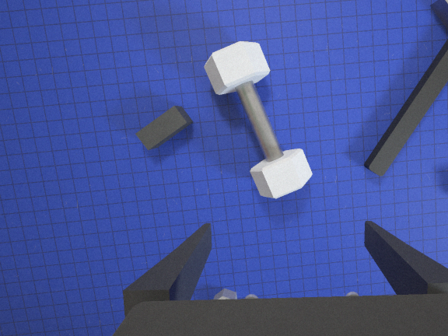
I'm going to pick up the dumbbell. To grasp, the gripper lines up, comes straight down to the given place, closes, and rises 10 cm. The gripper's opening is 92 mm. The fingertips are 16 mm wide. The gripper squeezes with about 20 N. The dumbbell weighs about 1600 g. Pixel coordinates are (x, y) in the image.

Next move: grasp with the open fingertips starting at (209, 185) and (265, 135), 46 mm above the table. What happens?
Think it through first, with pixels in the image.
Way in: clear.
Between the pads: nothing. They close 2 mm short of it.
Answer: The fingers miss it, and close on air.
